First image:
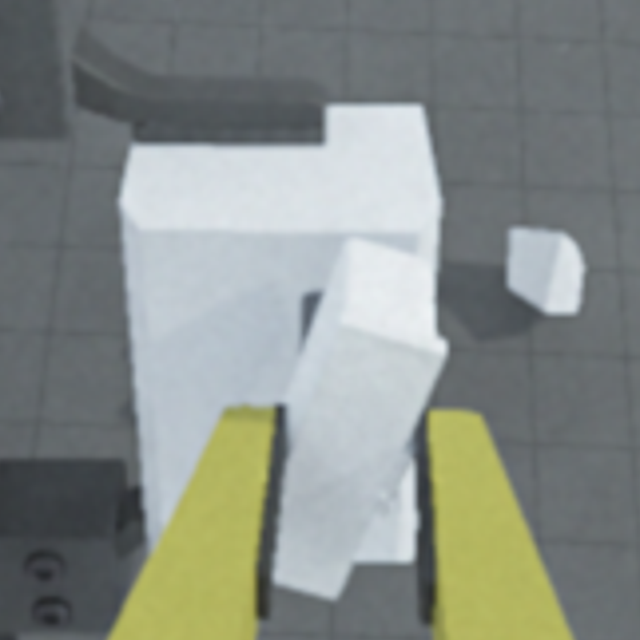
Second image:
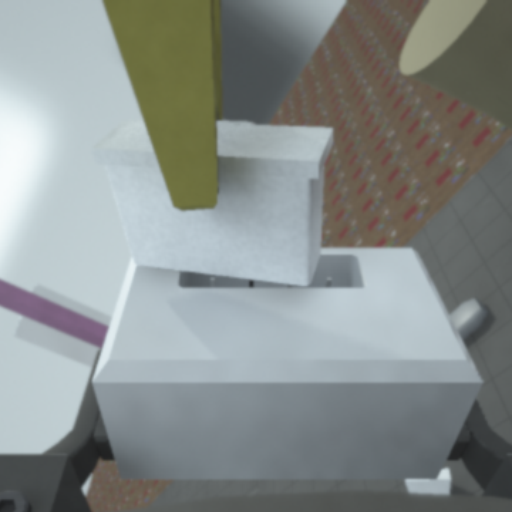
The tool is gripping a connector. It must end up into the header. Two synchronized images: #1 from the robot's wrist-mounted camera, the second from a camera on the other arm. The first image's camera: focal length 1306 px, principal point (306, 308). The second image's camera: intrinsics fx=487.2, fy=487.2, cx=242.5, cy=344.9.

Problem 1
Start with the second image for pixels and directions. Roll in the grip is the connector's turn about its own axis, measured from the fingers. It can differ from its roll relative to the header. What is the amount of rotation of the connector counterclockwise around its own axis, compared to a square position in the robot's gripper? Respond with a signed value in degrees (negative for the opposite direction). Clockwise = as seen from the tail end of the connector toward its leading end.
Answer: -17

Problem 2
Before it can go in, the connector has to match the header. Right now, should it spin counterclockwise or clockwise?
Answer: counterclockwise

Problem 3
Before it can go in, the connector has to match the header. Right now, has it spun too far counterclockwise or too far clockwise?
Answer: clockwise

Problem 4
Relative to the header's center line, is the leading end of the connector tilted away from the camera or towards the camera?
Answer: Away

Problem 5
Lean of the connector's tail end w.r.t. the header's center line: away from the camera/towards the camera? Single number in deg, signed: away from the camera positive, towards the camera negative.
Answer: -4

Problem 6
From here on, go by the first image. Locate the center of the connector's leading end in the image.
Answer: (343, 361)

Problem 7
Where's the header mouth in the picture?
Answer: (343, 402)

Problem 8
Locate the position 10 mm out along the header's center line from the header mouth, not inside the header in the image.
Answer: (347, 465)

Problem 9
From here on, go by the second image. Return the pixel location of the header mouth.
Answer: (271, 270)

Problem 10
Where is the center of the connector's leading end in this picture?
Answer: (226, 259)

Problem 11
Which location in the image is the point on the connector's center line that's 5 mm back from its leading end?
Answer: (222, 229)

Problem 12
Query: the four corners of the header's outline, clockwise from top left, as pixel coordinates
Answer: (183, 254), (357, 254), (368, 288), (177, 288)

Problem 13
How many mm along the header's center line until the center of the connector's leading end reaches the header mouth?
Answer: 2.2 mm

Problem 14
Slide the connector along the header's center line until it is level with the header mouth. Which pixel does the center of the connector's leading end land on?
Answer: (226, 271)

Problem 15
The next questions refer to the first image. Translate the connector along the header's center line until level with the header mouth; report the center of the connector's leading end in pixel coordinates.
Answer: (343, 348)
